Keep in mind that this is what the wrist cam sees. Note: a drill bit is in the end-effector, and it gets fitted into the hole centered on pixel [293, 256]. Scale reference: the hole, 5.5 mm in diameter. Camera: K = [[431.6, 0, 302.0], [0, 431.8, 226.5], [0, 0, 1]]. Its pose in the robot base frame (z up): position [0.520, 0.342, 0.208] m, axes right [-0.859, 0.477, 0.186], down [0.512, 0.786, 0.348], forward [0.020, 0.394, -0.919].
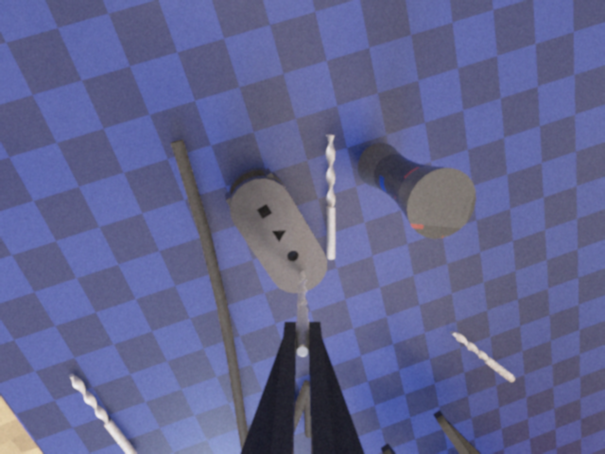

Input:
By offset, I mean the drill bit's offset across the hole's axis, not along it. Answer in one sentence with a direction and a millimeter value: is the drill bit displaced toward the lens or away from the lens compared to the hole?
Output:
It is displaced 10.5 mm away from the lens.
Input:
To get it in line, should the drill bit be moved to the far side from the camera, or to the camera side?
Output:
To the camera side, 10.5 mm.
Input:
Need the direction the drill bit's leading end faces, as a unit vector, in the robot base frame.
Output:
[-0.13, 0.15, -0.98]
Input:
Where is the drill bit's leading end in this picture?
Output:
(302, 274)
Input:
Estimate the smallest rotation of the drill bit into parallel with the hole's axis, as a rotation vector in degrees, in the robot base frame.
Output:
[-8, -8, 0]
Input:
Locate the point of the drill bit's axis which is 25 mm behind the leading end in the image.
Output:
(302, 297)
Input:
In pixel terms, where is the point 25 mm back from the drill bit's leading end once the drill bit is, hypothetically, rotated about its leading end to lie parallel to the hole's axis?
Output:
(313, 300)
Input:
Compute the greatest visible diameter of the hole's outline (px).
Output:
11 px
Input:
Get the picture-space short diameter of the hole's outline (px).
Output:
10 px
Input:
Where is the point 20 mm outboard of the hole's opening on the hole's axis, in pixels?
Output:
(300, 275)
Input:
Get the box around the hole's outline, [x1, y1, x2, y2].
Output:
[287, 250, 298, 261]
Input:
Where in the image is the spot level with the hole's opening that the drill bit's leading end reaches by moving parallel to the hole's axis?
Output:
(302, 273)
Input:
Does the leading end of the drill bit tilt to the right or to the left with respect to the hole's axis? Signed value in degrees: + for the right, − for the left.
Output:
9
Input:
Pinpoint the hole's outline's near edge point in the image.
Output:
(291, 251)
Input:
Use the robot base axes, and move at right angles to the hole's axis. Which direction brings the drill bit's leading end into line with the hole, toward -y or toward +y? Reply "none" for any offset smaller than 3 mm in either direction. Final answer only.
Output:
-y
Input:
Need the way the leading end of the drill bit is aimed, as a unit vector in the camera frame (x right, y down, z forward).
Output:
[0.00, -0.29, 0.96]
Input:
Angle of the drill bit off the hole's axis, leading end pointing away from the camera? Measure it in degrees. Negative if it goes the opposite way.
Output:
7
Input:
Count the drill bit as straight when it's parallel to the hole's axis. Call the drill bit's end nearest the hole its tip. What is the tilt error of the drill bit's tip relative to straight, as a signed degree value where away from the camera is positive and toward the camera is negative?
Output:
+7°
